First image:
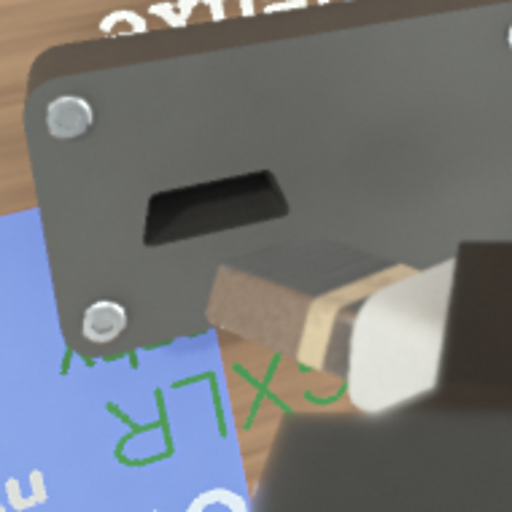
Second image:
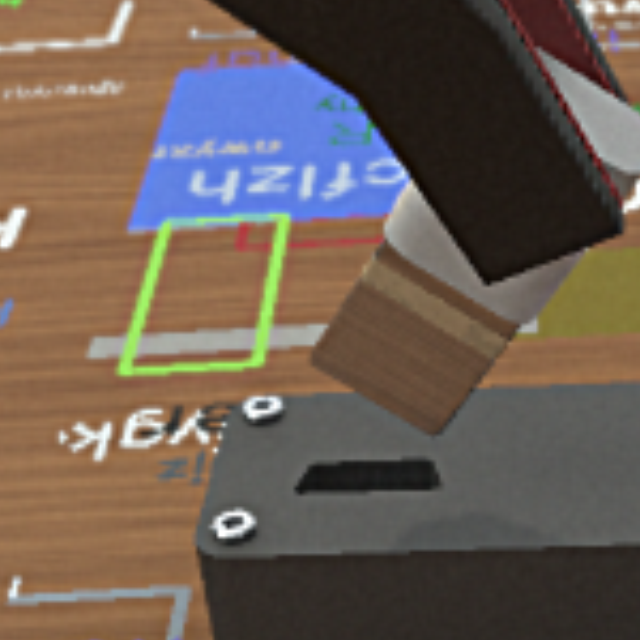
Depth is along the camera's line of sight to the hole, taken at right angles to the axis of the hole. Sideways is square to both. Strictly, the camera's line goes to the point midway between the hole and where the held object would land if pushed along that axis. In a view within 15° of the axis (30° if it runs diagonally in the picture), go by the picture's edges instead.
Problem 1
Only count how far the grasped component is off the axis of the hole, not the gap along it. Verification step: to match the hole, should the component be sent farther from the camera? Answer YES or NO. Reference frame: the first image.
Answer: NO

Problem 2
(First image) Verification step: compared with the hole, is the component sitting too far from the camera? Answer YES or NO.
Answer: YES

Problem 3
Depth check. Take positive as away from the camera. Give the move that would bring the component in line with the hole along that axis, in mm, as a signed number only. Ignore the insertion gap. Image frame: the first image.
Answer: -5.7

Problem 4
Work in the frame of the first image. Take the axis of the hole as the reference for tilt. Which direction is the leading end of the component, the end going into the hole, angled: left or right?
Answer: left

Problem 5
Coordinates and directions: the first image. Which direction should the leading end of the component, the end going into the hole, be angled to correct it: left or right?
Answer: right

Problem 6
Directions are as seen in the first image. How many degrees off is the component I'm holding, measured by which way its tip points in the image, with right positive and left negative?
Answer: -28°

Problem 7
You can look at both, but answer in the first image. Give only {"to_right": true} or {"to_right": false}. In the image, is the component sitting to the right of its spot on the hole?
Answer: {"to_right": true}

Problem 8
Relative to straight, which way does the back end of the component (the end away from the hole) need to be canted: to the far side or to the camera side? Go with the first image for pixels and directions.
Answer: Camera side

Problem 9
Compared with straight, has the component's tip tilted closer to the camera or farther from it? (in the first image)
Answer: Closer to the camera.

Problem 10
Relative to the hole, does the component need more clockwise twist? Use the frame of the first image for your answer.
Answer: No.
